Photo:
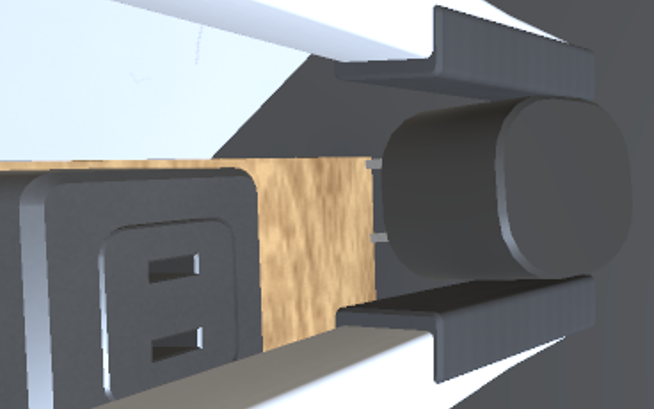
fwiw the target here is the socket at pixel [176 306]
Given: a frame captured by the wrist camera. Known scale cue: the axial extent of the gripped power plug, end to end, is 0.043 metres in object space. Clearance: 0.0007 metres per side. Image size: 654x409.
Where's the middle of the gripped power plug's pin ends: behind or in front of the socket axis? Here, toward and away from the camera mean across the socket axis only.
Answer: Behind

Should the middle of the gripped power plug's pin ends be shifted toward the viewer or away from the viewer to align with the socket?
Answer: Toward

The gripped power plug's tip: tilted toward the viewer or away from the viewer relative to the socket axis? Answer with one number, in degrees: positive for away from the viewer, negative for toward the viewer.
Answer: 20

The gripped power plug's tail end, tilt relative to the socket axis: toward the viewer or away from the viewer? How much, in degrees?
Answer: 20 deg toward
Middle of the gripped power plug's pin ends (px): (384, 200)
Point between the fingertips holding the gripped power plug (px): (553, 188)
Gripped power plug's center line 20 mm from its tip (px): (466, 194)
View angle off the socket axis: 45 deg
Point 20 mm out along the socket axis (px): (293, 306)
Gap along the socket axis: 28.8 mm
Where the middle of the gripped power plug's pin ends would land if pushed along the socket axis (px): (226, 201)
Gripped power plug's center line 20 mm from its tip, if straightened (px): (495, 200)
